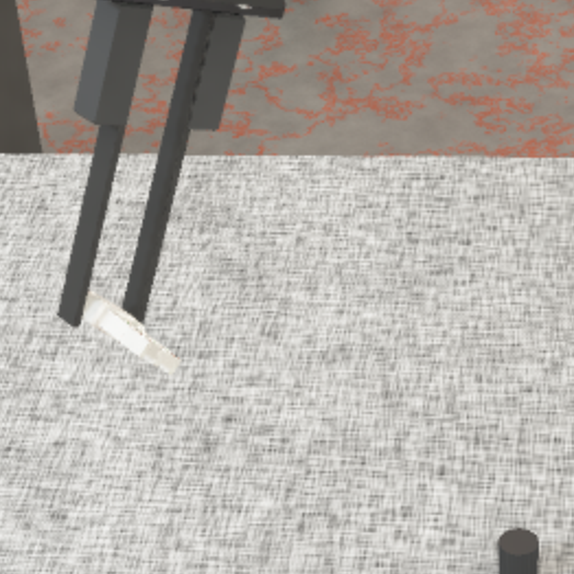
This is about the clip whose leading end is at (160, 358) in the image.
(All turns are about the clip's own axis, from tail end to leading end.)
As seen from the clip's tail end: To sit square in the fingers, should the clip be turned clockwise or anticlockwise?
clockwise
